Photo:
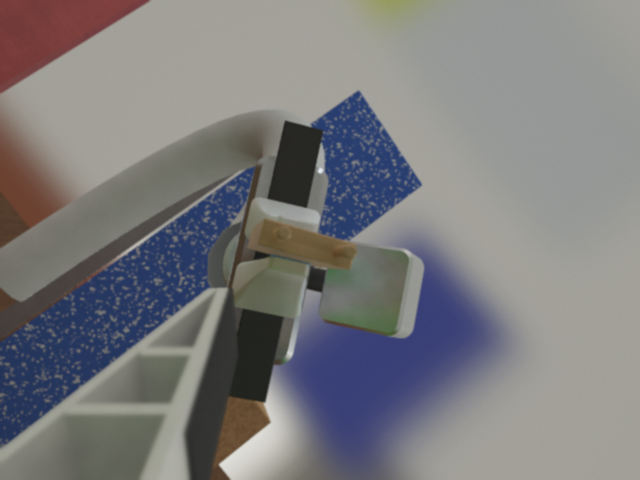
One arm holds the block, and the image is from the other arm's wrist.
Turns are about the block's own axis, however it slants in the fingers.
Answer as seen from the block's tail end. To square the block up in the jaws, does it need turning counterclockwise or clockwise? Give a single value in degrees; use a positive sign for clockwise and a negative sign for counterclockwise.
3

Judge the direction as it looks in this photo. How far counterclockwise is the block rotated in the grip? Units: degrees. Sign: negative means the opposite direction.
-3
